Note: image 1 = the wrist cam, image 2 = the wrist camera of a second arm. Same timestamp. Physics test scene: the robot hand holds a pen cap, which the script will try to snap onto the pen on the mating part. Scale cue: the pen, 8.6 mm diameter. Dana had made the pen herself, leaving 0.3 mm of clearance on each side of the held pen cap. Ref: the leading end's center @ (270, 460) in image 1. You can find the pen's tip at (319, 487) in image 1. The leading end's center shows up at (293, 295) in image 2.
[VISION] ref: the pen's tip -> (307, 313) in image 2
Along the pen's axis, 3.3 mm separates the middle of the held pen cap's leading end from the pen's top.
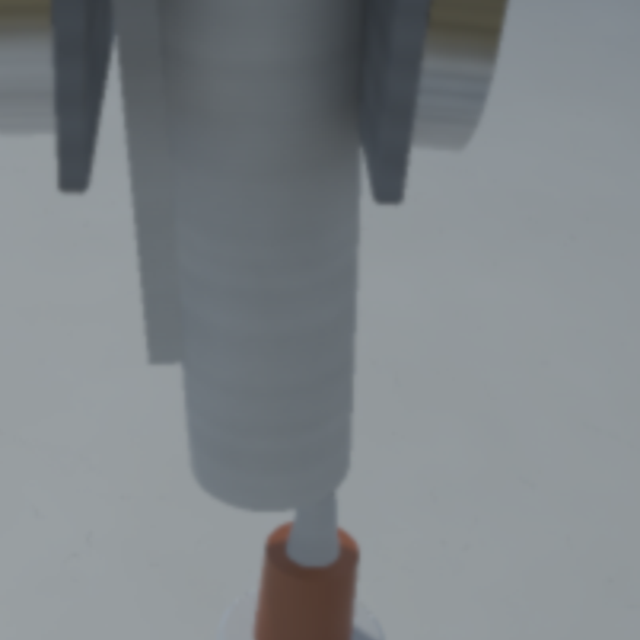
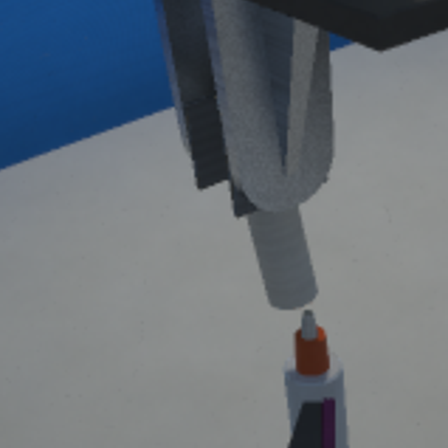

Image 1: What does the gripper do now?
Swing the pen cap's upper end 4° right and 6° away from the camera, pivoting on its leading end. Shift the pen cap 4.0 mm right and 1.5 mm away from the camera. Then slide it straight on.
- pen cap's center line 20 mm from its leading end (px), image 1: (265, 239)
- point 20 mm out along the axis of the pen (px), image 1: (344, 264)
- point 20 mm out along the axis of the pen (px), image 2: (301, 241)
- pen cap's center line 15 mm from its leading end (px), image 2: (280, 243)
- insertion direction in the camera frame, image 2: [0.07, 0.90, 0.44]
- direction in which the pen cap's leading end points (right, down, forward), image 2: [0.19, 0.89, 0.42]
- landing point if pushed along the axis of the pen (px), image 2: (294, 307)
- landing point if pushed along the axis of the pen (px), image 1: (267, 493)

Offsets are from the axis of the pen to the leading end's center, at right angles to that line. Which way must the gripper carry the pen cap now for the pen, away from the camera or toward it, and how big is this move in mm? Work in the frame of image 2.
Toward the camera, 3.0 mm.

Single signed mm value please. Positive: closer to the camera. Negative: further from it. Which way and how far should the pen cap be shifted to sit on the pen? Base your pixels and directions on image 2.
3.0

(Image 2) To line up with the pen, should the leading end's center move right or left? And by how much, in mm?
3.0 mm right
